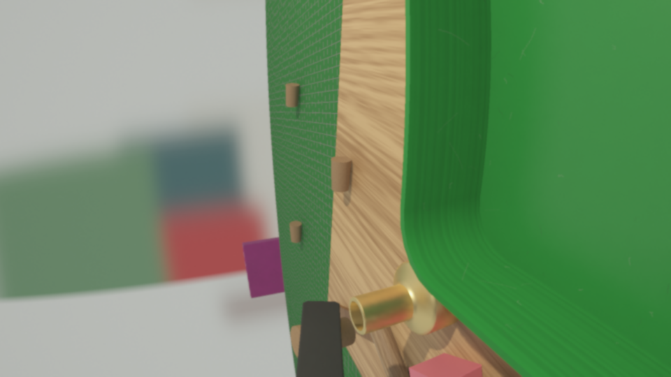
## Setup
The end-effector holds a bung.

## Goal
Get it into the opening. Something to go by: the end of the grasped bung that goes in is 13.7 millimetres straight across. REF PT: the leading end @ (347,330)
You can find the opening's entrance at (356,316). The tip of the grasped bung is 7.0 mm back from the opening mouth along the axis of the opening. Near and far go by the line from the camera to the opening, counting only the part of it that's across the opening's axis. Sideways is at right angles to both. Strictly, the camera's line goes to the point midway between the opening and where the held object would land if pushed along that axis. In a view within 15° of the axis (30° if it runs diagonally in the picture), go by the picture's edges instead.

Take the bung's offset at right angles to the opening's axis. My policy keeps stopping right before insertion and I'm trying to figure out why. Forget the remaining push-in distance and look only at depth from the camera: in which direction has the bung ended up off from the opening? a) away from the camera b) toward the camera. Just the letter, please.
b

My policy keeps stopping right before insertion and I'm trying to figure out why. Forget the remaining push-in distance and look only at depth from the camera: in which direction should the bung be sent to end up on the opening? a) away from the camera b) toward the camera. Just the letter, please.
a

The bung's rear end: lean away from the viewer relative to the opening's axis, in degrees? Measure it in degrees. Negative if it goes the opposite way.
-11

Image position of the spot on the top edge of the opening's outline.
(352,301)

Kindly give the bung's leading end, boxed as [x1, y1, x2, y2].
[339, 316, 355, 344]

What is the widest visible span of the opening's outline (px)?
31 px

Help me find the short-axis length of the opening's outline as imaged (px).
11 px

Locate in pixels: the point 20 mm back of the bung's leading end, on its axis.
(304,341)

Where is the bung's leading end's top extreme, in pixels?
(343,317)

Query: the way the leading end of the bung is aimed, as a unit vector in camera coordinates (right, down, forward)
[0.87, -0.03, 0.49]

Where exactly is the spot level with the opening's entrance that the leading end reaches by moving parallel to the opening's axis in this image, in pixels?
(362,326)

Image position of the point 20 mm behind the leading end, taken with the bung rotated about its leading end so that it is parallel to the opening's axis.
(302,342)
